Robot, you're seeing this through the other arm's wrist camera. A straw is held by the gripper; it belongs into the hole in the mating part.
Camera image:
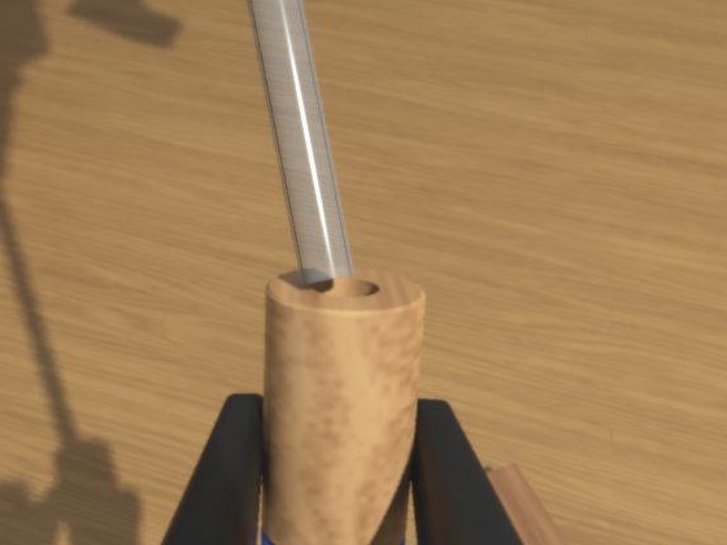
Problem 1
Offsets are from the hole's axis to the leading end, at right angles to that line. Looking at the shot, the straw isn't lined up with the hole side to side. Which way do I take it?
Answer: Right
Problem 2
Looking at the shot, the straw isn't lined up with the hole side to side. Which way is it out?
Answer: Left
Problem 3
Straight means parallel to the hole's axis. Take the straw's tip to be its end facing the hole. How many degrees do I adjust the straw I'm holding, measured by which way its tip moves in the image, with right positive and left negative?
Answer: -13°
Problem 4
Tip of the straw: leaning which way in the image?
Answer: Right
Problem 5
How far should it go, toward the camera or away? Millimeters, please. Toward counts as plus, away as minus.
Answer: -1.6 mm
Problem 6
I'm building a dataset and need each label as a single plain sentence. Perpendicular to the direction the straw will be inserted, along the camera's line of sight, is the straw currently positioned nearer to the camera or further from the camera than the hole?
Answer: It is positioned nearer to the camera.
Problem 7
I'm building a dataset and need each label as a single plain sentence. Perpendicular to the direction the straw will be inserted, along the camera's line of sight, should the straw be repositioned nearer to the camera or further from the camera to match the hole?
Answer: It should be repositioned further from the camera.
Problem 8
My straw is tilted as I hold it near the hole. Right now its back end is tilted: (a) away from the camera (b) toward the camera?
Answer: a
